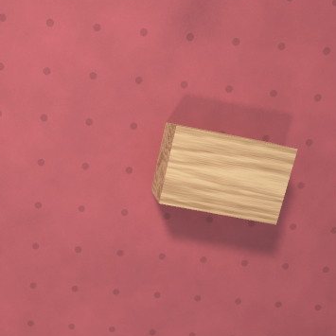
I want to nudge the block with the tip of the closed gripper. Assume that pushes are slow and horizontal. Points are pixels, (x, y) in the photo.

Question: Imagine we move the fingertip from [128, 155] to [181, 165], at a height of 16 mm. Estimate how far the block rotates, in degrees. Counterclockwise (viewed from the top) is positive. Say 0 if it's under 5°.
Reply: 0
